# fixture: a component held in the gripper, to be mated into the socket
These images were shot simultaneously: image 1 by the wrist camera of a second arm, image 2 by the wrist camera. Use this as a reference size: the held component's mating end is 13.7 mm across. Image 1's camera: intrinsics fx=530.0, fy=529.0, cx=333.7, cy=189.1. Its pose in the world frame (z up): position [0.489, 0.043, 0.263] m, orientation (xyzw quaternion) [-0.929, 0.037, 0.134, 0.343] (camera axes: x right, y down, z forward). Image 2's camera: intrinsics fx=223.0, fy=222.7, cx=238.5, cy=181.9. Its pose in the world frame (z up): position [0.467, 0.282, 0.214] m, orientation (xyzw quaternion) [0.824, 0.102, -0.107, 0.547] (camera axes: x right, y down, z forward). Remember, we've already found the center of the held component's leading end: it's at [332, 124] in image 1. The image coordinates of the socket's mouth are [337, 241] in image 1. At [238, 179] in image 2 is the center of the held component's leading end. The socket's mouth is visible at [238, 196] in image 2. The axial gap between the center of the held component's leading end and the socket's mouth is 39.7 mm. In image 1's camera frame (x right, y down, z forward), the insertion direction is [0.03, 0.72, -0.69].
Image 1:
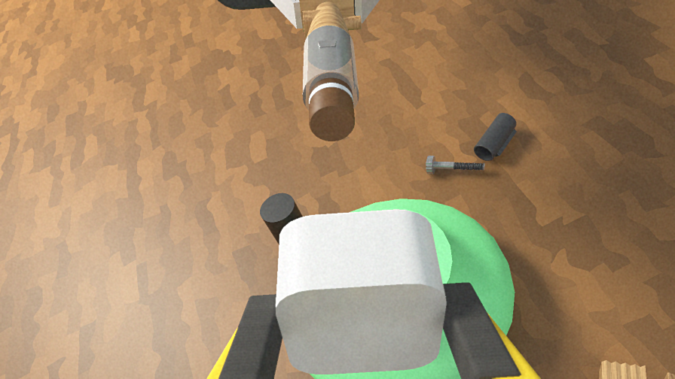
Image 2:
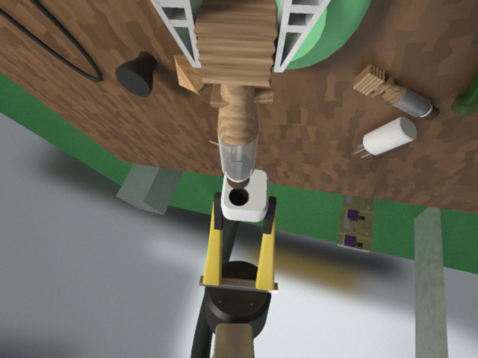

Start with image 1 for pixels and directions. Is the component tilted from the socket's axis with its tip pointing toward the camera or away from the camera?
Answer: toward
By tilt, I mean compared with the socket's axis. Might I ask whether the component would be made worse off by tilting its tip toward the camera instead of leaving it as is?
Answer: Yes
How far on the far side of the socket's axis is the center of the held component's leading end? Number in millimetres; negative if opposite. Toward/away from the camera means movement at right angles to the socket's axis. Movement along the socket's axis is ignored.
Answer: -5.3
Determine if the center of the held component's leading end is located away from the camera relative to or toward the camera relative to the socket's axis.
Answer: toward
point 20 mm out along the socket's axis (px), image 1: [334, 184]
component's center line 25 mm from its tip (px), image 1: [330, 78]
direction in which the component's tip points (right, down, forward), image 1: [0.03, 0.69, -0.72]
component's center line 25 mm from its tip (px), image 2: [238, 155]
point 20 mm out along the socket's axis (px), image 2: [238, 185]
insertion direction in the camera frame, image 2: [0.00, 0.44, 0.90]
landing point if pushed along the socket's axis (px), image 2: [238, 202]
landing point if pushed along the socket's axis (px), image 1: [335, 227]
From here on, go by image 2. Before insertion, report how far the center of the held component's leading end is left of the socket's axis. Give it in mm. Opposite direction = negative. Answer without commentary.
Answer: 0.4
